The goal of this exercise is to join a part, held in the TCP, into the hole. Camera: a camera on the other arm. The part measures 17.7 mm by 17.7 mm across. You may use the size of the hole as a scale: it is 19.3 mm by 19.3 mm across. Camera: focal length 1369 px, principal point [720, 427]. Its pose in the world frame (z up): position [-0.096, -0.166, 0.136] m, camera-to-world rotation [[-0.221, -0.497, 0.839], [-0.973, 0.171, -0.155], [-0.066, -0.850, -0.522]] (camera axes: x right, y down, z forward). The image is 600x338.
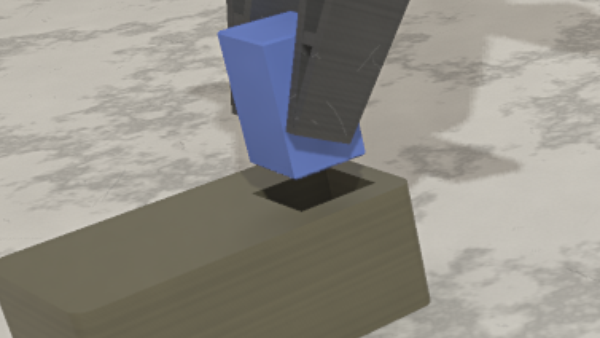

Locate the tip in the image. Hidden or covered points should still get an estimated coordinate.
[308, 159]

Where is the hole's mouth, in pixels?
[313, 188]

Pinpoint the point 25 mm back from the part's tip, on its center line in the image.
[281, 44]

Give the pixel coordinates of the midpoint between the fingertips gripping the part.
[290, 128]

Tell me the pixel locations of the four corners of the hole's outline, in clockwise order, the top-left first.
[251, 193], [325, 165], [375, 182], [301, 212]

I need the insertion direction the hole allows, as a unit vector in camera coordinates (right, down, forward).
[0.07, 0.85, 0.52]

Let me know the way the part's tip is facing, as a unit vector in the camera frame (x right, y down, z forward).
[0.07, 0.85, 0.52]

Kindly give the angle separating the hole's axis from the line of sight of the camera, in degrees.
70°

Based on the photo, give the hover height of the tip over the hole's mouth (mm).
7.0 mm

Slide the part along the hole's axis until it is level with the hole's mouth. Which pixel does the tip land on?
[315, 190]

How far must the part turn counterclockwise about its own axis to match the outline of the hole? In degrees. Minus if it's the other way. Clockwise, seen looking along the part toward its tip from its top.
2

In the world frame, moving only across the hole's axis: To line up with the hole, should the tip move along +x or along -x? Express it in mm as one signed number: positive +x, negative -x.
1.4

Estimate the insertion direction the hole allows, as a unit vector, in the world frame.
[0.00, 0.00, -1.00]

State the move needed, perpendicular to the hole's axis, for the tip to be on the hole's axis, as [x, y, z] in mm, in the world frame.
[1.4, 0.4, 0.0]

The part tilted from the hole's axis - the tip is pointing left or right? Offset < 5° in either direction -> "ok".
ok

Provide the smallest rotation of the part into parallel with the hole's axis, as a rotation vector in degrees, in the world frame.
[0, 0, 0]

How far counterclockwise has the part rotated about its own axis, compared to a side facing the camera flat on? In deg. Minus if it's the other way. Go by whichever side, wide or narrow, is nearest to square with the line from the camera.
28
